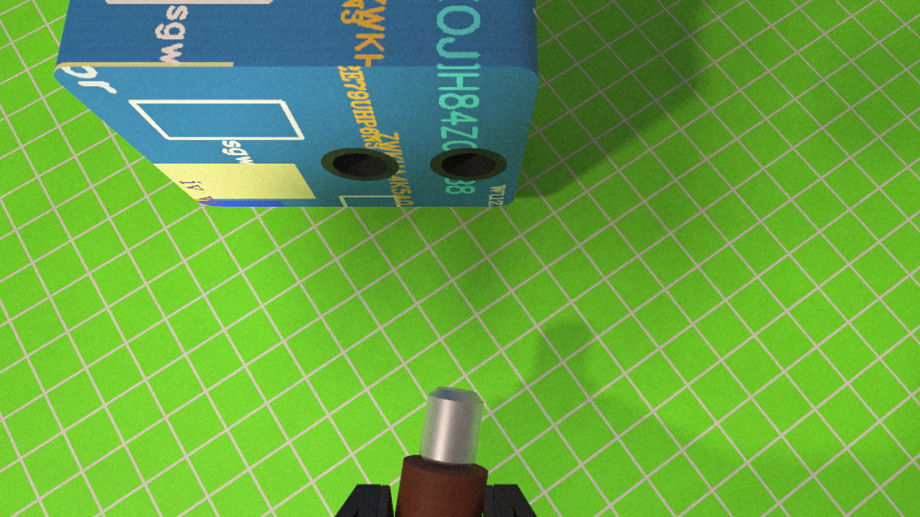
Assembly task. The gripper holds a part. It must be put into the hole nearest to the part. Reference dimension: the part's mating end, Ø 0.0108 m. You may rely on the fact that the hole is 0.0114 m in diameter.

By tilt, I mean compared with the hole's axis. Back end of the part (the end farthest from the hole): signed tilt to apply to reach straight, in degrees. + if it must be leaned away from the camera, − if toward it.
-9°

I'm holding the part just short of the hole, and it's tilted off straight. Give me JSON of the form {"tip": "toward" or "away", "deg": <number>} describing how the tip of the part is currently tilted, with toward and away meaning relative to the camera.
{"tip": "toward", "deg": 9}

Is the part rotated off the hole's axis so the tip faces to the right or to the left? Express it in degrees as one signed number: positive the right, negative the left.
9

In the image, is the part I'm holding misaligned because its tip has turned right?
Yes

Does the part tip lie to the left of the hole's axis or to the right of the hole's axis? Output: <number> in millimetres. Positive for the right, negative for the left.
-2.2

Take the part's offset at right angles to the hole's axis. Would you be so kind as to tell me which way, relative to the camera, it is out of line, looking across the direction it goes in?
Away from the camera

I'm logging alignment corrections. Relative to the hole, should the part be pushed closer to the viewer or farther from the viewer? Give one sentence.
It should be pushed closer to the viewer.

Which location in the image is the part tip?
[457, 389]

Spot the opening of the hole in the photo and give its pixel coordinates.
[468, 165]

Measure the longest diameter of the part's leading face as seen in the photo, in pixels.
39 px

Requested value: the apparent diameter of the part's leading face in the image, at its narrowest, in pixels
3 px

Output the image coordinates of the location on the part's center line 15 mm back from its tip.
[445, 470]

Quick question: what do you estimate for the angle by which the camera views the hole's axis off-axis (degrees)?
65°

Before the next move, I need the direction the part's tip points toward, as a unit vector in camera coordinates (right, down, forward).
[0.15, -0.98, 0.13]

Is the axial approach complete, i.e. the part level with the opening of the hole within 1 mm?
no

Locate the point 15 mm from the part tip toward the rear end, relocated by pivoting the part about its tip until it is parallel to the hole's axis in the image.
[456, 473]

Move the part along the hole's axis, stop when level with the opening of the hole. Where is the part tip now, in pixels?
[457, 169]
